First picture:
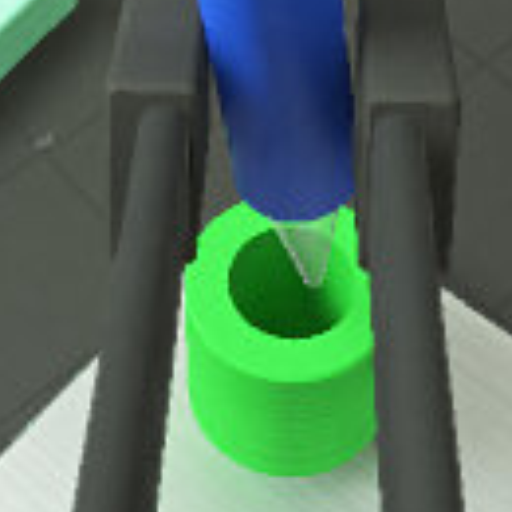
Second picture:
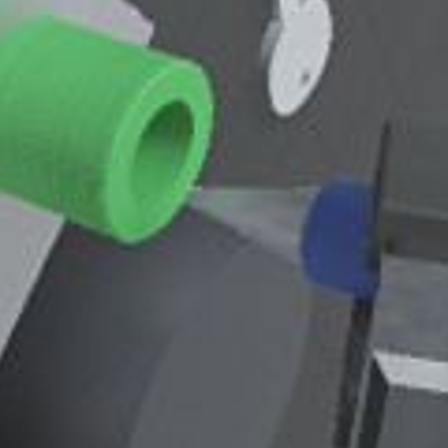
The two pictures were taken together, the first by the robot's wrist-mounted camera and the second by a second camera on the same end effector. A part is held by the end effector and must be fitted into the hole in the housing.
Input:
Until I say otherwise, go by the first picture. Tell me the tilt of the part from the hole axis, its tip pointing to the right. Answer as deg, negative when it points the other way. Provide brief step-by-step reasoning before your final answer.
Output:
Tip at (314, 279)
30 mm back along its center line: (285, 93)
If it were straight, that would be at (325, 95)
The difference has a component of 39.8 px to the left
At about 11.15 px/mm, that's 39.8 / 11.15 = 3.6 mm
Its back end leans asin(3.6 / 30) = 7° that way, so its tip points to the right
So: 7
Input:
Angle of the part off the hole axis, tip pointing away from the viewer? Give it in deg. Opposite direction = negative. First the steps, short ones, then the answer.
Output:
Tip at (314, 279)
30 mm back along its center line: (285, 93)
If it were straight, that would be at (325, 95)
The difference has a component of 0.7 px away from the viewer
At about 8.92 px/mm, that's 0.7 / 8.92 = 0.1 mm
Its back end leans asin(0.1 / 30) = 0° that way
So: 0
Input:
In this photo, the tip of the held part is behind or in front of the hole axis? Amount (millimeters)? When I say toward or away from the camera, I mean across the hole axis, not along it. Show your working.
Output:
The first picture: tip at (314, 279), hole at (291, 281)
The second picture: tip at (185, 195), hole at (162, 153)
Let g be the gap along the axis, d the offset away from the first picture's camera, and s the offset to the right in the first picture
s ≈ 2.3 mm
In the first picture it looks 0.3 mm out along the axis: 0.53 g + 0.85 d - 0.01 s = 0.3
In the second picture it looks 4.2 mm out along the axis: 0.89 g + 0.41 d + 0.22 s = 4.2
Solving: g = 5.6 mm, d = -3.1 mm
So: 3.1 mm in front
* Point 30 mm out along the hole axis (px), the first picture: (299, 103)
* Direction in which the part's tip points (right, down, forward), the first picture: [0.13, 0.74, 0.66]
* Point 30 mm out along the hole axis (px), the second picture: (387, 237)
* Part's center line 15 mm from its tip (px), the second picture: (299, 223)
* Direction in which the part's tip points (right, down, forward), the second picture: [-0.90, -0.16, 0.40]
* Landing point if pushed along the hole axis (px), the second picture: (145, 179)
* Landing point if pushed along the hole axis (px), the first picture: (313, 310)
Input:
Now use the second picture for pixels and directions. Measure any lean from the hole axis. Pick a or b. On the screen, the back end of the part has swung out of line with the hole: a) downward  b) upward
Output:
b
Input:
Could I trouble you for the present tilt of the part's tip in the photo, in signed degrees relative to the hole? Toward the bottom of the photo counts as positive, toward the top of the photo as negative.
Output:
+6°
